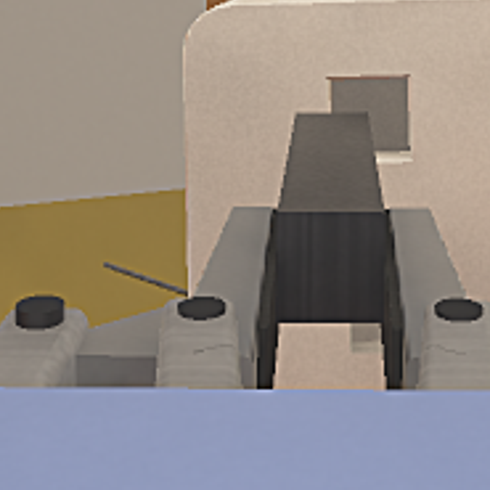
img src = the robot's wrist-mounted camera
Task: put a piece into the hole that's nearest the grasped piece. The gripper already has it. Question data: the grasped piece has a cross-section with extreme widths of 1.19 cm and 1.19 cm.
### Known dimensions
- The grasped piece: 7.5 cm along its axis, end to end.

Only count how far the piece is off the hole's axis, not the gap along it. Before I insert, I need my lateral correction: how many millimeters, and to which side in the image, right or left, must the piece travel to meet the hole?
5.9 mm, right
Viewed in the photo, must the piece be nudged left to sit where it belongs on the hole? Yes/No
No
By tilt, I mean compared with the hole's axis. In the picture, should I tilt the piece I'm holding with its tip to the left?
No
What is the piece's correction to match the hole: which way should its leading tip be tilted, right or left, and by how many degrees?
Right, 3 degrees
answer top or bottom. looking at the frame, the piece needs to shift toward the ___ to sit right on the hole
top
